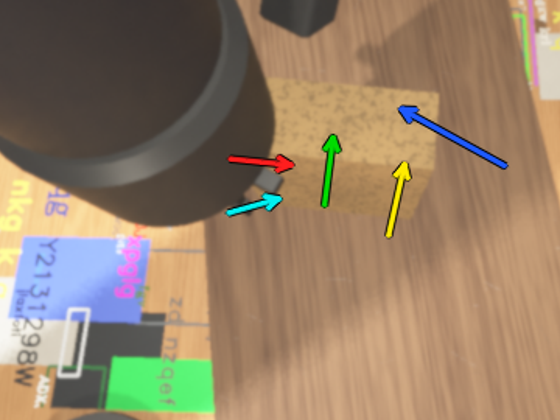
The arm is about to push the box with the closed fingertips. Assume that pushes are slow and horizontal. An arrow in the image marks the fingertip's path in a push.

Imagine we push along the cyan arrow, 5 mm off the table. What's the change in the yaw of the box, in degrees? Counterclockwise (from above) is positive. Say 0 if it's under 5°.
0
